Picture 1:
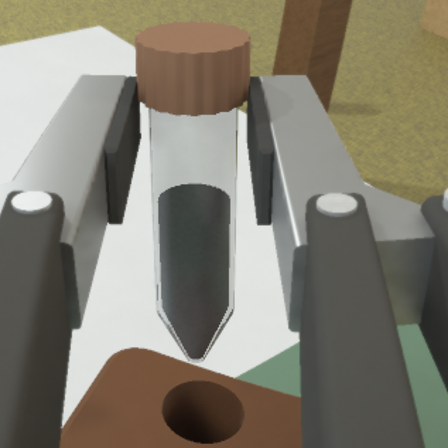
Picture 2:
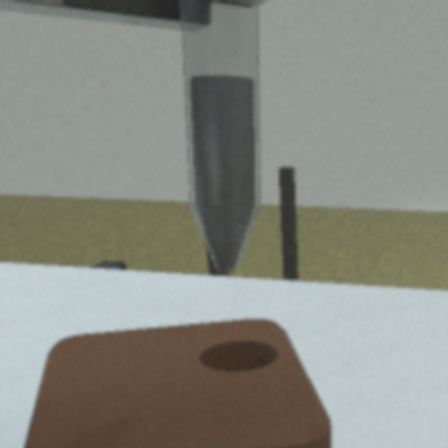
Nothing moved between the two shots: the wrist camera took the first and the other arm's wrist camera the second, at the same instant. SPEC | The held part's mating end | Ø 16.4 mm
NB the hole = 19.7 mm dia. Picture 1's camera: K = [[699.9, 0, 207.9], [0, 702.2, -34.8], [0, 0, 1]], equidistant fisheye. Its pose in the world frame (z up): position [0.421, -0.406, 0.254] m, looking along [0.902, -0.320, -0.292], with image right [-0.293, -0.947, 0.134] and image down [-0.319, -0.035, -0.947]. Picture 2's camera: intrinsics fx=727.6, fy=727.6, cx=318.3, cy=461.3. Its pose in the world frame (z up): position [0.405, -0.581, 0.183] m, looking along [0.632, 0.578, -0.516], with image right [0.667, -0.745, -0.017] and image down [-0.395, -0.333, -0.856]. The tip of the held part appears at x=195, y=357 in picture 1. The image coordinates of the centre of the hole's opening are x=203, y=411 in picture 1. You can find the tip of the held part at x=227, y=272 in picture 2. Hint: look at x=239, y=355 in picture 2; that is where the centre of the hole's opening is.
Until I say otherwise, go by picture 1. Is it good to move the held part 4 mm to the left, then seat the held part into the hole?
Not yet. That move goes the wrong way. Swing the held part's tail end 8.5° to the right and 5.7° toward the viewer, pivoting on its bottom. Shift the held part 4 mm to the right. Then slide it straight in.
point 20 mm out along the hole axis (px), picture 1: x=215, y=359
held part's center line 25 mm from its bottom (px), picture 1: x=194, y=267
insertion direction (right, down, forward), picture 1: [-0.13, 0.95, 0.29]
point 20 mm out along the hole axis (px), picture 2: x=232, y=275
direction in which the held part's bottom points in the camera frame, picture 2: [-0.02, 0.93, 0.36]
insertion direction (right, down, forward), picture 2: [0.02, 0.86, 0.52]
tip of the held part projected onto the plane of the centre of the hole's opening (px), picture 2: x=233, y=349
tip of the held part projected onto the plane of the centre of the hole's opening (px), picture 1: x=185, y=407
